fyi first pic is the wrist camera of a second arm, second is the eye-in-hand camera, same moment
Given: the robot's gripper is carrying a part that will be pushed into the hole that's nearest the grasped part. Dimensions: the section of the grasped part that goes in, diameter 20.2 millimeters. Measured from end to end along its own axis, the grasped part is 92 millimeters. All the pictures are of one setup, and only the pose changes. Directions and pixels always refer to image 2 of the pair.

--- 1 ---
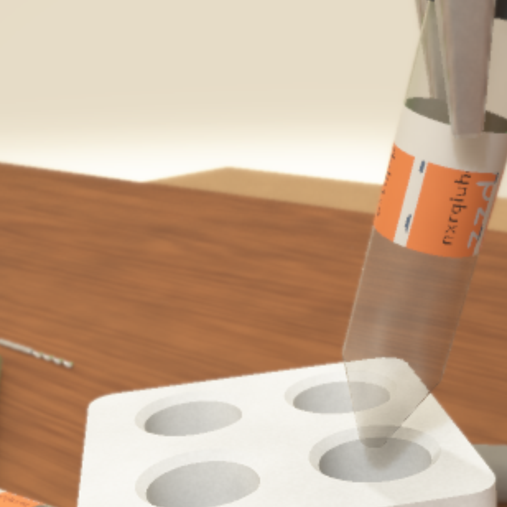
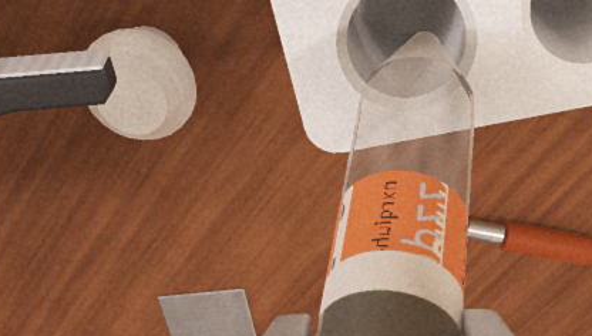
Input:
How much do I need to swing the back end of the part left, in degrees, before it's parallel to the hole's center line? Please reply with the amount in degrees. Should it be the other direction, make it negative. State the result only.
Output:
-9
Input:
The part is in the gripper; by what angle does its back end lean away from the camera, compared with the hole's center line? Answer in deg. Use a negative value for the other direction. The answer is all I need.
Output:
16
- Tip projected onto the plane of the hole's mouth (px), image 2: [424, 41]
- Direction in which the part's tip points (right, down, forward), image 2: [0.10, -0.81, 0.58]

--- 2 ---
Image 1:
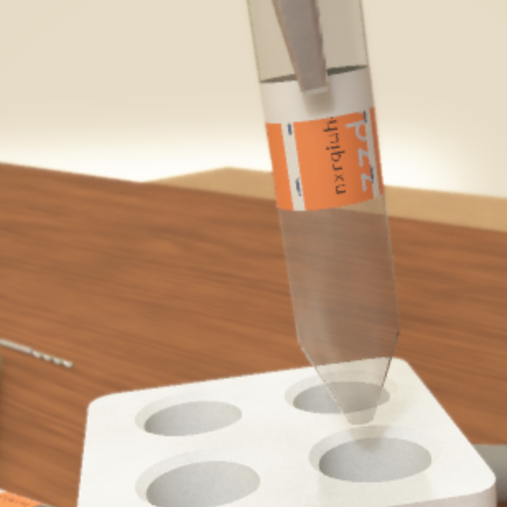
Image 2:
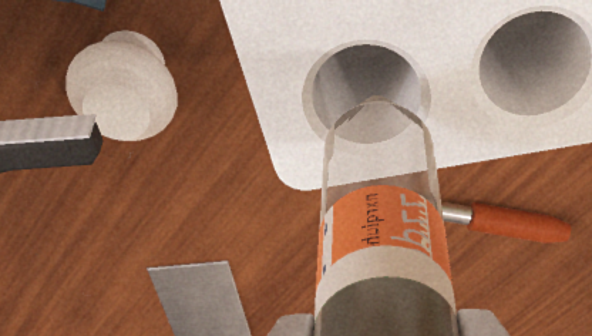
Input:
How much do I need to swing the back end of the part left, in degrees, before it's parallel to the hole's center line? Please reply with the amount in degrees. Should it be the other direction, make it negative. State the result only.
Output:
0
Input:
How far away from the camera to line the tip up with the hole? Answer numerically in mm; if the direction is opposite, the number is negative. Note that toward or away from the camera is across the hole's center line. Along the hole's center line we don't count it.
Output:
2.2
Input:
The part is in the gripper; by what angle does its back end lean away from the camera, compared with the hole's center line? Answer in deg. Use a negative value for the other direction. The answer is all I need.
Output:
-3
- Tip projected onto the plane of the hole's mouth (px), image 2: [376, 91]
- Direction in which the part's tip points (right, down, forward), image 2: [-0.02, -0.67, 0.74]

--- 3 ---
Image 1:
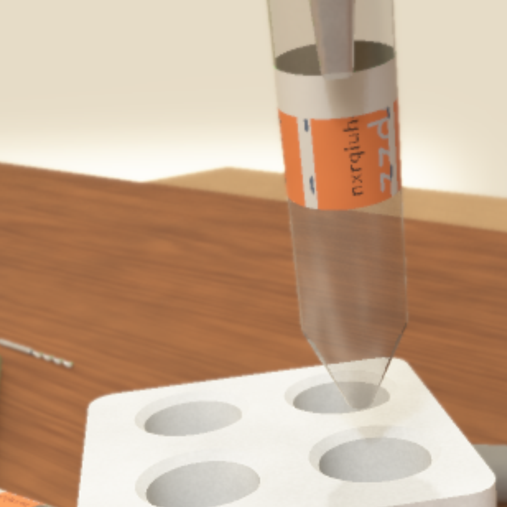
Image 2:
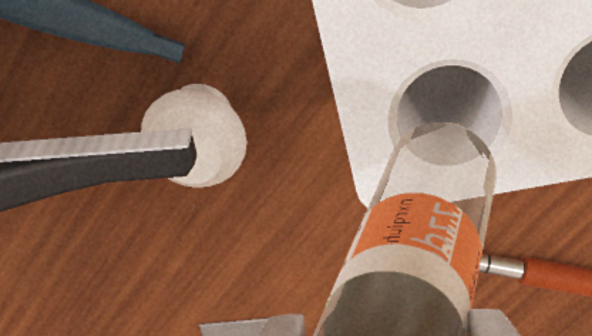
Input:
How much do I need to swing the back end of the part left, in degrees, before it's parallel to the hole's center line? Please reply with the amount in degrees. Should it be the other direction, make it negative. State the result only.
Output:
-11
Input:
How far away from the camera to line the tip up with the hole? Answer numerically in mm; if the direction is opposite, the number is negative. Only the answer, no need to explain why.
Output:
2.0
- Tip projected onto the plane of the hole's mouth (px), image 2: [450, 111]
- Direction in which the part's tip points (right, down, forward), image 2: [0.19, -0.59, 0.78]

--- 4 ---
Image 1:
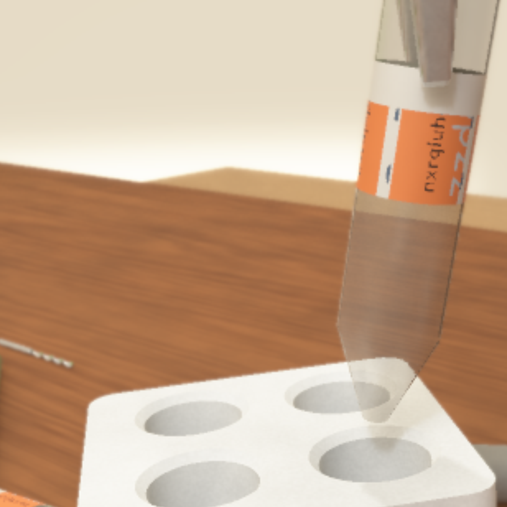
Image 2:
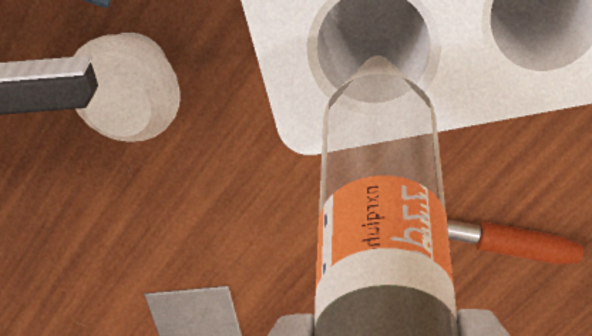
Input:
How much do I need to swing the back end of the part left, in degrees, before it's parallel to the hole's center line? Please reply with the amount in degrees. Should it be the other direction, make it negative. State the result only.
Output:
0
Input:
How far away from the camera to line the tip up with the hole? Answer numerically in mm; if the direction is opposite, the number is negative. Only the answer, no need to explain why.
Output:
-0.6
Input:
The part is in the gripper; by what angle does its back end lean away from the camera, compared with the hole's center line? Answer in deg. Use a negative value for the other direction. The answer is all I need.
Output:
12
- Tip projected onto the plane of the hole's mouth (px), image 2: [377, 54]
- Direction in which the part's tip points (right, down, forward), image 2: [-0.02, -0.76, 0.65]

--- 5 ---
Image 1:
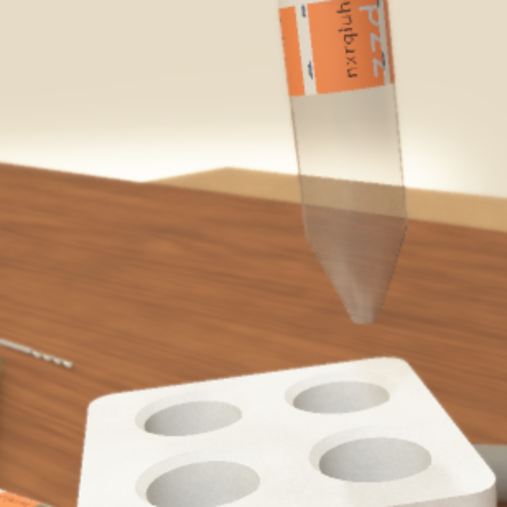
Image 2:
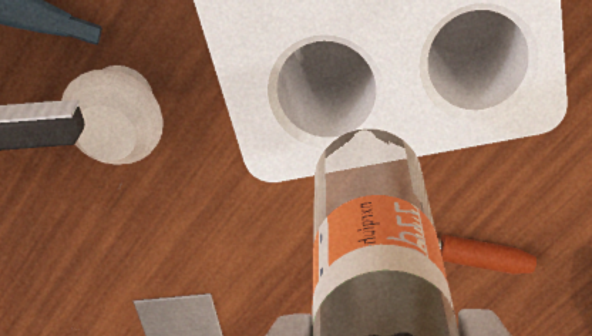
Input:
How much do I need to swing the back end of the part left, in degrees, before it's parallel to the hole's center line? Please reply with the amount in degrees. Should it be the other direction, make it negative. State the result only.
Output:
2
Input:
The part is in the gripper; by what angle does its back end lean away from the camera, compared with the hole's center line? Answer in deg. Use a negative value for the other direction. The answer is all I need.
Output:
-2
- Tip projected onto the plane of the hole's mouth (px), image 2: [364, 95]
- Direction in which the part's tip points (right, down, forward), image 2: [-0.06, -0.58, 0.81]
